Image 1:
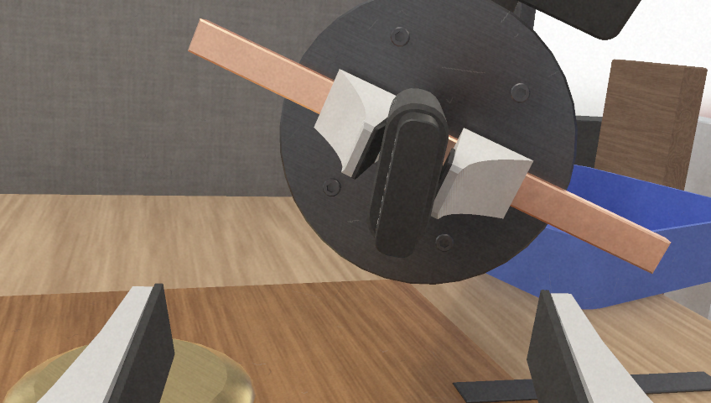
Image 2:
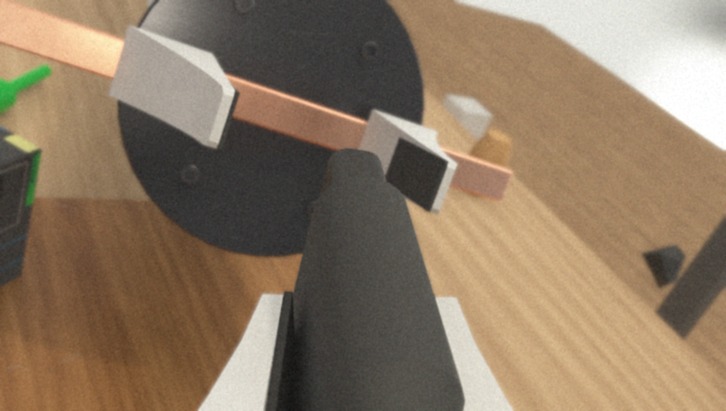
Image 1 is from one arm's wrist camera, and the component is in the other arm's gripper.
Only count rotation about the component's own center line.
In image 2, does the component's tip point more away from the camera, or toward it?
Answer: Away

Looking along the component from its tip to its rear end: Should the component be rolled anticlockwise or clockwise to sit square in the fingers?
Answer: Clockwise

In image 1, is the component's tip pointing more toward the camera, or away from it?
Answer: Toward

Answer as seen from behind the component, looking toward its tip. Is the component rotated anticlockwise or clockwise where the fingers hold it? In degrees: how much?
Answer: 13° clockwise

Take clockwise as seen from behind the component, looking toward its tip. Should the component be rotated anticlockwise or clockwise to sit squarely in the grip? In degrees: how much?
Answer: 13° anticlockwise

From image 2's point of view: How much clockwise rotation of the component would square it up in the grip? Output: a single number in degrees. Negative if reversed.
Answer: -13
